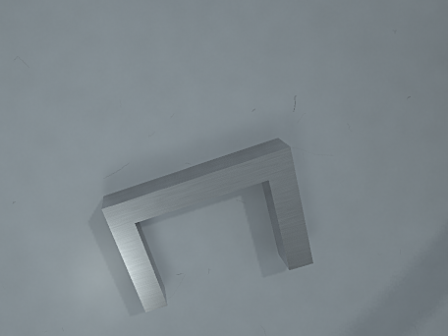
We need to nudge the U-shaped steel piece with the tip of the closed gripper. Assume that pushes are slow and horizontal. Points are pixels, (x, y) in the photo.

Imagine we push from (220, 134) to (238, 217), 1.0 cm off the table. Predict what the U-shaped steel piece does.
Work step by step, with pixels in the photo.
In the photo, it goes mostly down.
The center of mass is at (203, 215).
The push's line passes right of the center of mass.
Pushing down, right of the center of mass, turns it clockwise.
Answer: It slides, and turns clockwise by about 30° (seen from above).
